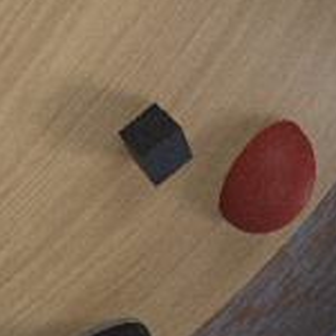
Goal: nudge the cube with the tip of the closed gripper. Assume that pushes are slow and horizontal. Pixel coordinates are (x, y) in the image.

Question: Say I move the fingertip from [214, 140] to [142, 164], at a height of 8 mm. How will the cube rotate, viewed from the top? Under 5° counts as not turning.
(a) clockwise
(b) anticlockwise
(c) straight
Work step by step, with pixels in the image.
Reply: In the image, it goes mostly left.
The center of mass is at [156, 144]. Projected to the push's height, it's at [152, 140].
The push's line passes below the center of mass.
Pushing left, below the center of mass, turns it clockwise.
Answer: a
